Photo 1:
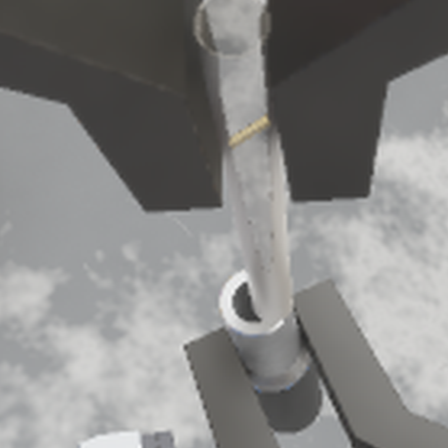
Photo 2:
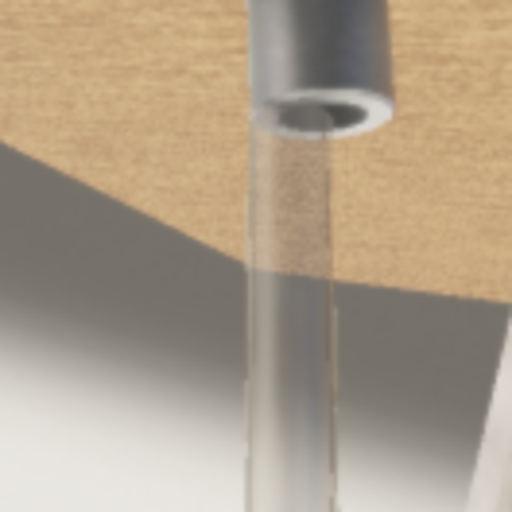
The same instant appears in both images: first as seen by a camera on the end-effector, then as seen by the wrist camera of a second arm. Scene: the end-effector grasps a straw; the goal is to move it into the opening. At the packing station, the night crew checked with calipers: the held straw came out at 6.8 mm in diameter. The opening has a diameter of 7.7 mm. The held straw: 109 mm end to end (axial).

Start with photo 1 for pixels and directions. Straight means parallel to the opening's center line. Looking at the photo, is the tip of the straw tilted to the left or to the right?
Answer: To the left.

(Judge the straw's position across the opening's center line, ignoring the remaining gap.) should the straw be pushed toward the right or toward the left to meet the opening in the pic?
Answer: toward the left

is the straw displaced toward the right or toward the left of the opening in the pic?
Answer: toward the right

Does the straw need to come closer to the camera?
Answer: No.

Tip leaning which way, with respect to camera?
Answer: Away from the camera.

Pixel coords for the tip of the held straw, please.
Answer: (272, 303)

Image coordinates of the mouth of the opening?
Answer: (254, 301)

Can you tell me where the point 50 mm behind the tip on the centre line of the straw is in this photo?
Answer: (260, 218)

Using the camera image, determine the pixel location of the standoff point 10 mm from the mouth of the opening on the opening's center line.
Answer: (248, 284)

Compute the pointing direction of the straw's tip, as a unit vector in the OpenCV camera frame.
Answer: [-0.04, 0.34, 0.94]

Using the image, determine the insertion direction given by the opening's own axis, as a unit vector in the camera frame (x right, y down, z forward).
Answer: [0.01, 0.38, 0.92]

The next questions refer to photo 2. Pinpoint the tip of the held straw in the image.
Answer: (289, 118)

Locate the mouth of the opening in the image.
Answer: (323, 117)

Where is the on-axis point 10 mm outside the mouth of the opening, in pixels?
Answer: (329, 236)

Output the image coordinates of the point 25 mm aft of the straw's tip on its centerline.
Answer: (291, 436)

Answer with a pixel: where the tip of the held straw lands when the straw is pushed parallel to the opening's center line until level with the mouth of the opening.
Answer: (289, 113)

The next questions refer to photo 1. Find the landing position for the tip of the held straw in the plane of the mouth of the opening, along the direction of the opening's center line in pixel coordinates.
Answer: (272, 303)
